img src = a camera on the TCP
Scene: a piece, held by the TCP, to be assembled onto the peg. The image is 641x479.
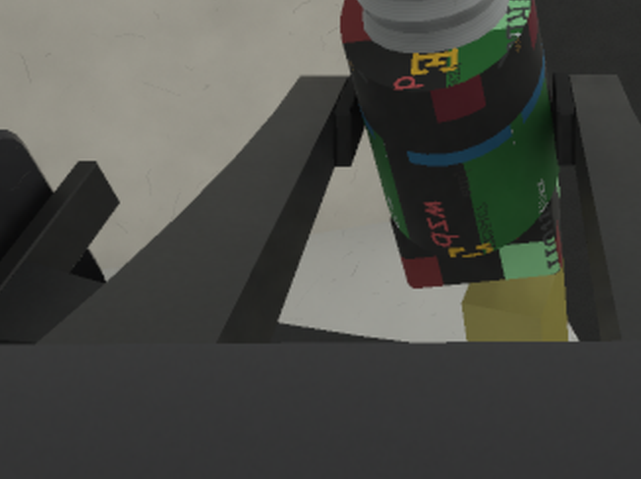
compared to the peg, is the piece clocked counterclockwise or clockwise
counterclockwise
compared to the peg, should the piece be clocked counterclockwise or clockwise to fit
clockwise
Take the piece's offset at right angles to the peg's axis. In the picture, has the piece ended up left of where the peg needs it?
Yes
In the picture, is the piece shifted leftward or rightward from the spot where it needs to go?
It's shifted leftward.
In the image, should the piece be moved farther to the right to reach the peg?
Yes
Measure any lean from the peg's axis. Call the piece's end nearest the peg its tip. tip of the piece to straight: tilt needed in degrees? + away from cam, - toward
+1.5°
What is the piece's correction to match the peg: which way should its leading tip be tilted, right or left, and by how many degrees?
Left, 4.2 degrees
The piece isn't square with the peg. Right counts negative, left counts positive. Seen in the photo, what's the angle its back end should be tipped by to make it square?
-4.2°
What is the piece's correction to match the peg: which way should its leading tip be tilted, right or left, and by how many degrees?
Left, 4.2 degrees
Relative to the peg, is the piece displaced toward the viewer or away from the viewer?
Toward the viewer
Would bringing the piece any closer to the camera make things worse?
Yes
